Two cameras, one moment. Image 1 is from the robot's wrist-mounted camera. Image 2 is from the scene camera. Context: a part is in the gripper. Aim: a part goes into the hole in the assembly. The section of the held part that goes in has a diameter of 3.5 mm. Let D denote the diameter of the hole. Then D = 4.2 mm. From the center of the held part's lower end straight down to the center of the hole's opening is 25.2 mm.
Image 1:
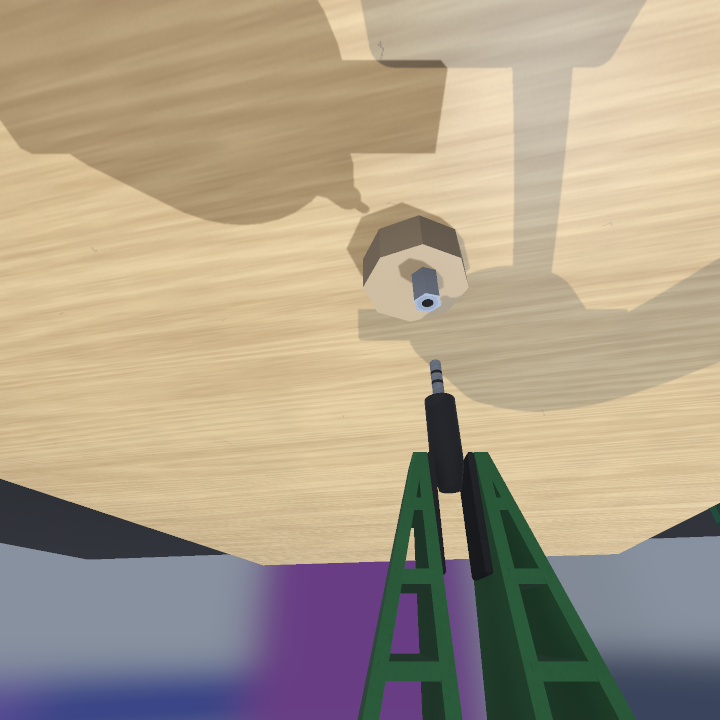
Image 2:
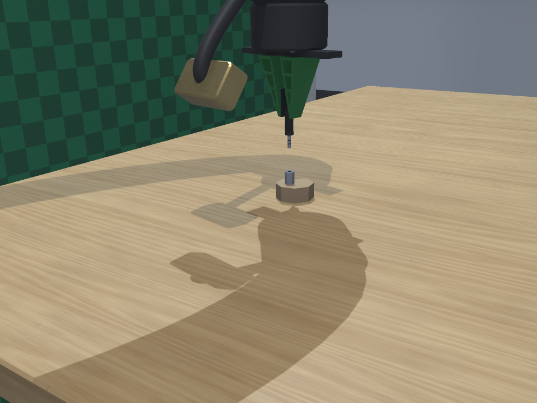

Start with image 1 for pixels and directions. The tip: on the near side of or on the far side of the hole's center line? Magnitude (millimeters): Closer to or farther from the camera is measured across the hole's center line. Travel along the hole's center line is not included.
0.0 mm
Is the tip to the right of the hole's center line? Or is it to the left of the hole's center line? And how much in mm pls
0.0 mm
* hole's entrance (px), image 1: (427, 303)
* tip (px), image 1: (434, 361)
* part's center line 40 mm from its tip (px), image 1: (450, 488)
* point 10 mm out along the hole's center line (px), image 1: (430, 324)
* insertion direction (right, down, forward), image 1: [0.00, -0.83, 0.56]
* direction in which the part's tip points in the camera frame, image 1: [0.00, -0.83, 0.56]
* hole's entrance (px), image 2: (289, 171)
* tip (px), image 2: (289, 147)
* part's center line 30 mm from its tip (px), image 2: (289, 119)
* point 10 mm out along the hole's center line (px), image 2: (289, 162)
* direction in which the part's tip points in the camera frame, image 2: [0.02, 0.94, 0.33]
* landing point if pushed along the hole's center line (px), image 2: (289, 171)
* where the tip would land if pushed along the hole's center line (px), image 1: (427, 303)
